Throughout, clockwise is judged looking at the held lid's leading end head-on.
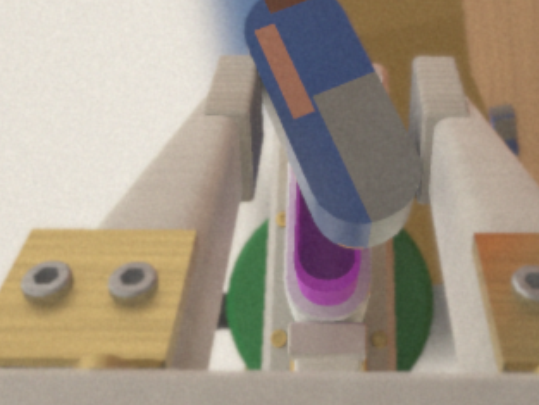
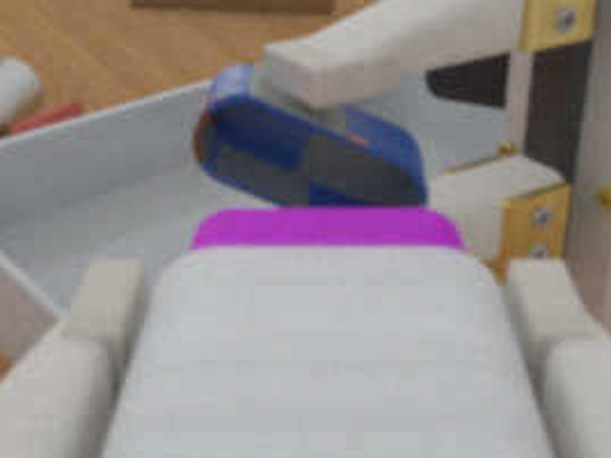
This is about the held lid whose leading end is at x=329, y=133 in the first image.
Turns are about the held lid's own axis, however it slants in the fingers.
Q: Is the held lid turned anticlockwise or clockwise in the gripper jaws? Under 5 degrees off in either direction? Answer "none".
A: Clockwise
